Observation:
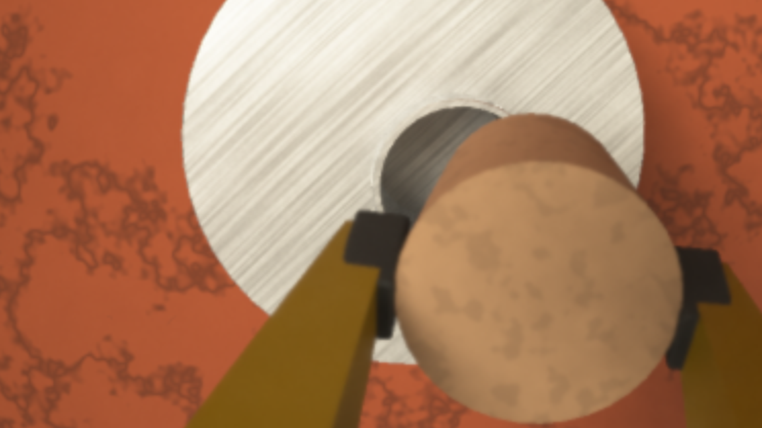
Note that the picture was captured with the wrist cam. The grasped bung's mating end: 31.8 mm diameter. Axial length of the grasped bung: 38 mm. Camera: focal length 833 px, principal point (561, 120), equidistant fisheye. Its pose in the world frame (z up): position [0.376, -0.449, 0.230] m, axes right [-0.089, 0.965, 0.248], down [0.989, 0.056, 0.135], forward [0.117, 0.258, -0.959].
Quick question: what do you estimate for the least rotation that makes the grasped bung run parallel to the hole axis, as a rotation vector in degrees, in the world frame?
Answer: [-11, -5, 0]

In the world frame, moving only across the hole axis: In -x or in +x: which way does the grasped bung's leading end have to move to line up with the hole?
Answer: +x

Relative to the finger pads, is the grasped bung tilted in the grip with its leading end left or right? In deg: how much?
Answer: 0 deg

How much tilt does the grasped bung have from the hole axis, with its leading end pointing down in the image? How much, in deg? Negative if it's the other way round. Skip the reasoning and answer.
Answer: -4

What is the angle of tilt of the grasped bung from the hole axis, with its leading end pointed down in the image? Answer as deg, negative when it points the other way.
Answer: -4

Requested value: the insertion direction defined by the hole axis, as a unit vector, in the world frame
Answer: [0.00, 0.00, -1.00]

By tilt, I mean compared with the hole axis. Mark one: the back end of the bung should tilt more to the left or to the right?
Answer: right

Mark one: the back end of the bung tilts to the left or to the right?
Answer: left

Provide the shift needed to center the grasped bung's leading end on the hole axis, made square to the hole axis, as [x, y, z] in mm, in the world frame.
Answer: [4.9, -6.6, 0.0]

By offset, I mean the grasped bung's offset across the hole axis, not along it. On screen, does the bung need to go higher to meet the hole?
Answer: No

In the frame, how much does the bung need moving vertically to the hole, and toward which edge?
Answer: 4.3 mm, toward the bottom edge
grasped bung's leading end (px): (531, 203)
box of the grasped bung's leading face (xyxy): [439, 113, 623, 288]
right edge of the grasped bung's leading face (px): (623, 203)
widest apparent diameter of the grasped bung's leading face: 184 px
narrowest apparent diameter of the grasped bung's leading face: 174 px
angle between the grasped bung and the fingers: 16 deg
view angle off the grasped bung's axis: 17 deg
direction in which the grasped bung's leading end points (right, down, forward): [-0.06, -0.20, 0.98]
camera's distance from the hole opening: 16.5 cm

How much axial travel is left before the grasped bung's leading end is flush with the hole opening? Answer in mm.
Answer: Can't tell exactly from nearly end-on: roughly 23 to 40 mm. A side view would settle it.
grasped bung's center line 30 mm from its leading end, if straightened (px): (582, 258)
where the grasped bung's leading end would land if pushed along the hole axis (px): (495, 164)
